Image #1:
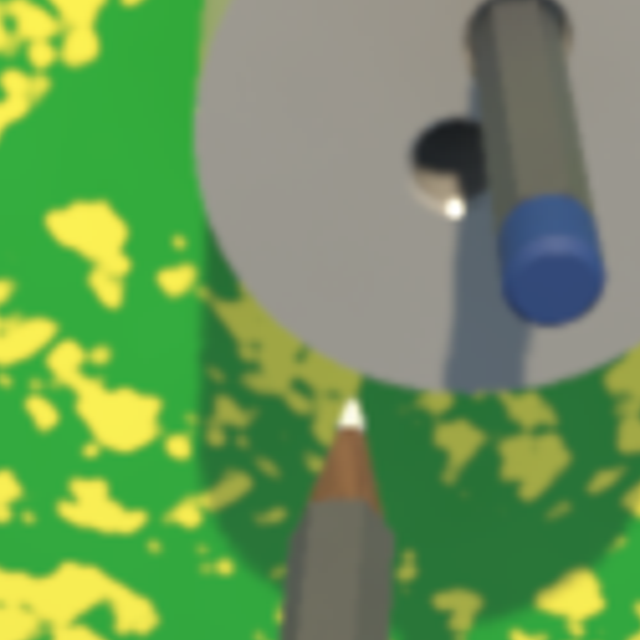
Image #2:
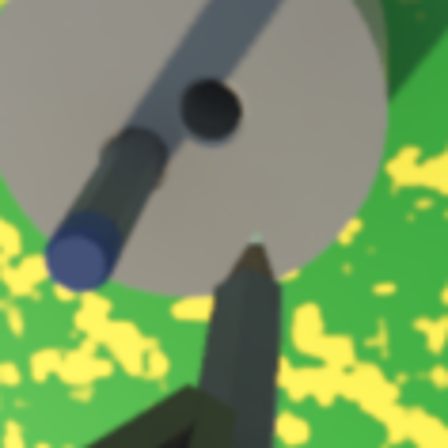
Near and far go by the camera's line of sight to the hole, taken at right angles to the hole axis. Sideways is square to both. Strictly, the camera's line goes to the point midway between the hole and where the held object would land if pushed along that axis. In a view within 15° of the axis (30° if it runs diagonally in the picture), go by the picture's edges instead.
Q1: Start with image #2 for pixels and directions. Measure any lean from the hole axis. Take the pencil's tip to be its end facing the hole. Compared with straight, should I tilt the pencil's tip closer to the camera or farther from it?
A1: Farther from the camera.

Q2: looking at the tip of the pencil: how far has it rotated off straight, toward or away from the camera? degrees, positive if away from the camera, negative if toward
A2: -2°

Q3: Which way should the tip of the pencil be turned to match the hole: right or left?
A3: Right

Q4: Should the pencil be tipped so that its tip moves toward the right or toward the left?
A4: Its tip should move toward the right.

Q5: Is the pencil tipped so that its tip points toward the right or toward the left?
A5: Its tip points toward the left.

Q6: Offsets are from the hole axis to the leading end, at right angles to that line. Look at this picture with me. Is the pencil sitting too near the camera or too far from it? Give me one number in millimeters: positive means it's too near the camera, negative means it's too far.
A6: -2 mm

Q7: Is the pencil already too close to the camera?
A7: No

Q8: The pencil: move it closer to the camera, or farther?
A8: Closer

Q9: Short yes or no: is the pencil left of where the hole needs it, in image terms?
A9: No
